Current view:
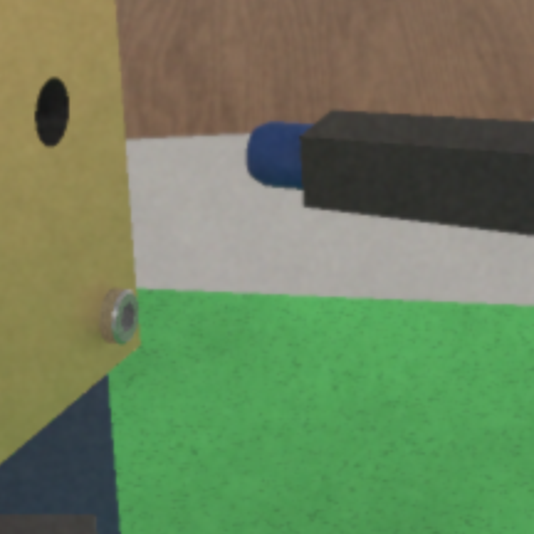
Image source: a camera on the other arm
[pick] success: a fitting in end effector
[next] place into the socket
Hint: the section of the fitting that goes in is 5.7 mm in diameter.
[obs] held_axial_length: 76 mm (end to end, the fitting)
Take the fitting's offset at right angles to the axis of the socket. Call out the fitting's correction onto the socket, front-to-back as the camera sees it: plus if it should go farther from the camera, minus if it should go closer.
-4 mm

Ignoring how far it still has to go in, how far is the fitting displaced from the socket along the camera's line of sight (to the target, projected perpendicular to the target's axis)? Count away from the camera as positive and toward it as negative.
+4 mm

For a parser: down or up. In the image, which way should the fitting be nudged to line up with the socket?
up

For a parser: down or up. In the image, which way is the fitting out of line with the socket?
down
